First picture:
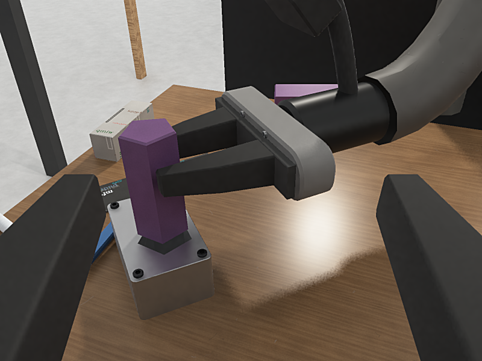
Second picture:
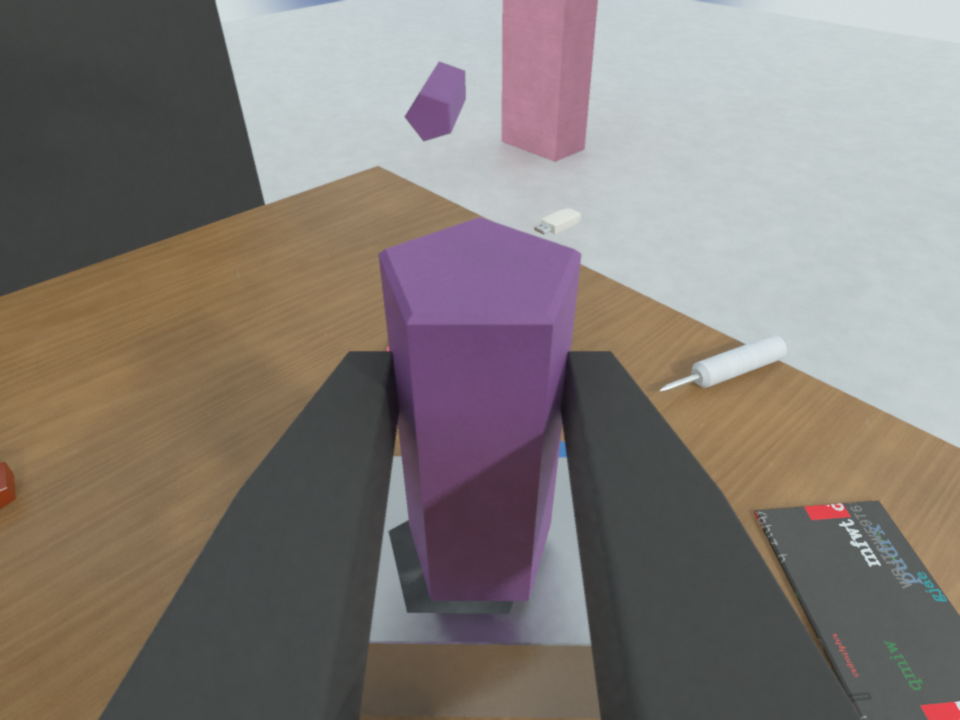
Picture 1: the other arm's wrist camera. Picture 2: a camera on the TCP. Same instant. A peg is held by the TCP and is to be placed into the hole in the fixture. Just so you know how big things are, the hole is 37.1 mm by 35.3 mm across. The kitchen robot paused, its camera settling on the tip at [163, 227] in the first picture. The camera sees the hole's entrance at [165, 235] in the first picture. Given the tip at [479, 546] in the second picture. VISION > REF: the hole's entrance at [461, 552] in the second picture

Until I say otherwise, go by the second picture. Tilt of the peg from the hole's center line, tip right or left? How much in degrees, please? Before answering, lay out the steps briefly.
Tip at [479, 546]
50 mm back along its center line: [479, 391]
If it were straight, that would be at [476, 391]
The difference has a component of 3.8 px right
At about 5.26 px/mm, that's 3.8 / 5.26 = 0.7 mm
Its rear end leans asin(0.7 / 50) = 1° that way, so its tip points left
Final answer: 1 degree left
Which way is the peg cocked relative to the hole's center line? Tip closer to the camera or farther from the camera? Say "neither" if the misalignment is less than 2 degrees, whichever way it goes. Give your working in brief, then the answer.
Tip at [479, 546]
50 mm back along its center line: [479, 391]
If it were straight, that would be at [476, 391]
The difference has a component of 0.2 px closer to the camera
At about 3.54 px/mm, that's 0.2 / 3.54 = 0.1 mm
Its rear end leans asin(0.1 / 50) = 0° that way
Final answer: neither
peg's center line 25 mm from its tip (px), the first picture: [158, 199]
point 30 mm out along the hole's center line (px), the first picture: [159, 201]
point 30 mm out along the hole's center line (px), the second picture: [456, 470]
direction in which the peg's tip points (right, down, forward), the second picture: [0.00, 0.77, 0.63]
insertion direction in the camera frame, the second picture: [0.01, 0.77, 0.63]
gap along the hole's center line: 3.0 mm
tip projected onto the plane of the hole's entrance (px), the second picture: [480, 554]
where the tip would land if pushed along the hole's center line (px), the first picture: [163, 231]
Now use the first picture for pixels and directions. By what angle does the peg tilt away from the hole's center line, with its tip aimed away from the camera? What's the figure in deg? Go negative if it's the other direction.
-1
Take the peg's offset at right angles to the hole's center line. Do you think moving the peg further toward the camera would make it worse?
No
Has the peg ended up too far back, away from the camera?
Yes
